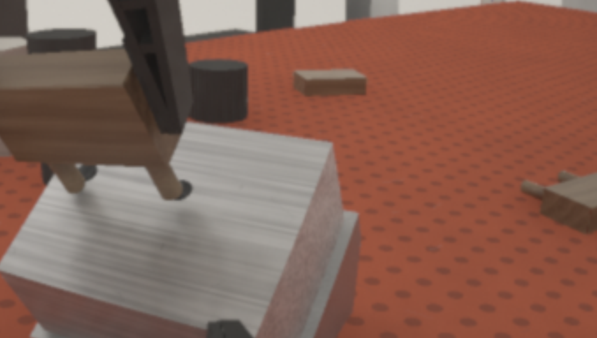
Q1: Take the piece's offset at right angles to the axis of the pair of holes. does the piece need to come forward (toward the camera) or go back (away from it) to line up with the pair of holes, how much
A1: back, 4.0 mm

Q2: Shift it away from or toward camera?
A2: Away

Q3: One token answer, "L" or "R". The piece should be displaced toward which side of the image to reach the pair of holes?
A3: R

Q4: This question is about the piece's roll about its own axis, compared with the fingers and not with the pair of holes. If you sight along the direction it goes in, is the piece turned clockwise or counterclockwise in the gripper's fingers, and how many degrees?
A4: Clockwise, 6 degrees

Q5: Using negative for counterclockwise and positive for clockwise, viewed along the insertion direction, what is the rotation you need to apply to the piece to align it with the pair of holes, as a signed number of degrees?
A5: +4°

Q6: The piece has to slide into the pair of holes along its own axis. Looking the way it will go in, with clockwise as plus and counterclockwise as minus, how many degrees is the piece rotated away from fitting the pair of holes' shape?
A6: -4°

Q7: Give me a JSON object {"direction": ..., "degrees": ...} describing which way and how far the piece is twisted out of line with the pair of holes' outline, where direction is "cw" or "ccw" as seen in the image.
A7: {"direction": "ccw", "degrees": 4}

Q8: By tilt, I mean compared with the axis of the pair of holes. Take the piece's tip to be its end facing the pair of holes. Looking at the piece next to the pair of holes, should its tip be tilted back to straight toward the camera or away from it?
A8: Its tip should be tilted back away from the camera.

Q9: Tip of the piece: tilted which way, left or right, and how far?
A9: 4° to the right

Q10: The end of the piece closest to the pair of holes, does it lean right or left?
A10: It leans right.
